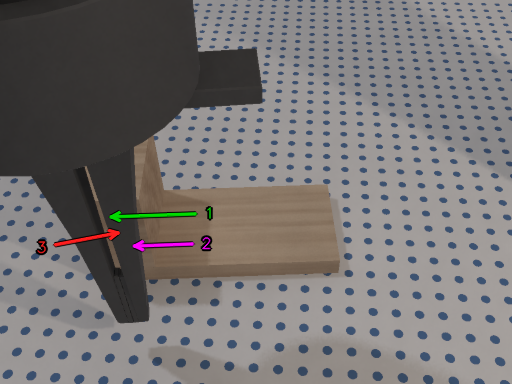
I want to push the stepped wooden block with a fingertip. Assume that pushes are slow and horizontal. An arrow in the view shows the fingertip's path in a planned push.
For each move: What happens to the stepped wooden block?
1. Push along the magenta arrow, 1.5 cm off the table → It slides, and turns clockwise by about 15° (seen from above).
